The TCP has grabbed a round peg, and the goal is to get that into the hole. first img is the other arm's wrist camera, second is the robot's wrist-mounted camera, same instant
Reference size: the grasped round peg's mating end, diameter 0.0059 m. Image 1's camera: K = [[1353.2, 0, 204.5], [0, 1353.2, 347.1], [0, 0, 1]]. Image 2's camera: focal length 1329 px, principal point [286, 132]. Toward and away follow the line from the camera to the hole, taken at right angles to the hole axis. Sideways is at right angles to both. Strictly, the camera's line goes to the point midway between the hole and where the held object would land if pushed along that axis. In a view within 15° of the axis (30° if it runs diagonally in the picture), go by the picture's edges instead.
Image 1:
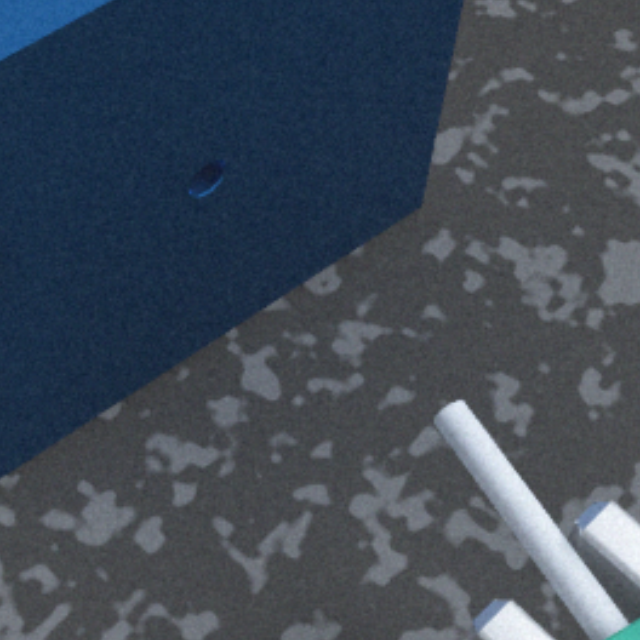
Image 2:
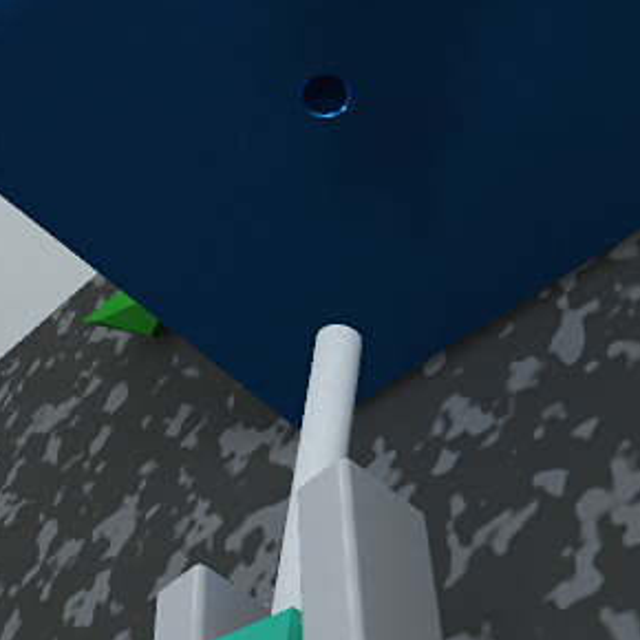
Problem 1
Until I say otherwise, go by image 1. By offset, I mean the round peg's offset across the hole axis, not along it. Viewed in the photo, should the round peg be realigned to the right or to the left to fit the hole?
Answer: Left

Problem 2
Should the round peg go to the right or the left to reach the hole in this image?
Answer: The left

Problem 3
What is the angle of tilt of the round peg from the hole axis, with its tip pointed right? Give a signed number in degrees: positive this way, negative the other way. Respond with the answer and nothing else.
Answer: 6.7

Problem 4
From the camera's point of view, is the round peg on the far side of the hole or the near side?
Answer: The far side

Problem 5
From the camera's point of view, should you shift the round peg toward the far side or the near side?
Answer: The near side
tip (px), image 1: [448, 412]
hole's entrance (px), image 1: [208, 178]
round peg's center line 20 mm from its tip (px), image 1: [522, 512]
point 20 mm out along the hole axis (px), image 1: [277, 253]
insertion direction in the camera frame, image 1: [-0.59, -0.69, 0.41]
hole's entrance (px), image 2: [324, 95]
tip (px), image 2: [339, 340]
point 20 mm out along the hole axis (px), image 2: [321, 166]
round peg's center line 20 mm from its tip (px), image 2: [320, 468]
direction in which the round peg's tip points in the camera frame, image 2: [0.14, -0.63, 0.76]
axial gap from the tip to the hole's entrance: 60.1 mm
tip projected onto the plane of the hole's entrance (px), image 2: [346, 88]
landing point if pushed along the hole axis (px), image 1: [224, 173]
